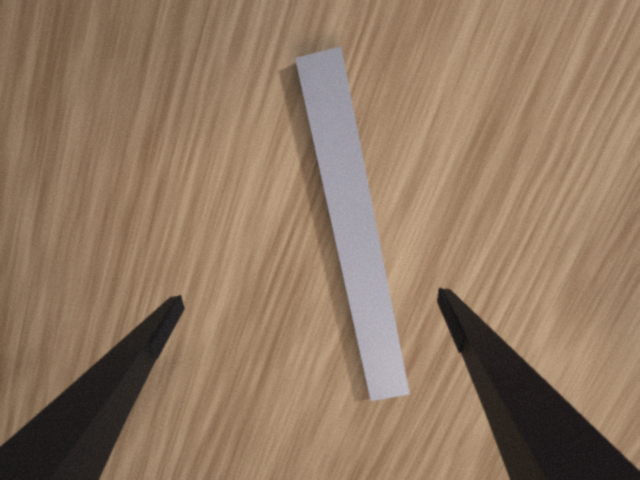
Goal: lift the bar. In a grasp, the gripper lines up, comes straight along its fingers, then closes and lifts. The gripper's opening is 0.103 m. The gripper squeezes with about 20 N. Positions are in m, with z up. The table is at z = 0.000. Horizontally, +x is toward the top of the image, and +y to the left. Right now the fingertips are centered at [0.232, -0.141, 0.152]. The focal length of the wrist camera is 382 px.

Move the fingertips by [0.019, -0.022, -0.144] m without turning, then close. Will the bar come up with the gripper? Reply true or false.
true

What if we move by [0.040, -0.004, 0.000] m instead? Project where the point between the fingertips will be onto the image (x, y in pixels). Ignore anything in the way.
[318, 199]

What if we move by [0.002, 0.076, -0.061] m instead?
[180, 254]

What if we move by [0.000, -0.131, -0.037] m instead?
[579, 273]

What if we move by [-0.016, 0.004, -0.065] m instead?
[307, 284]
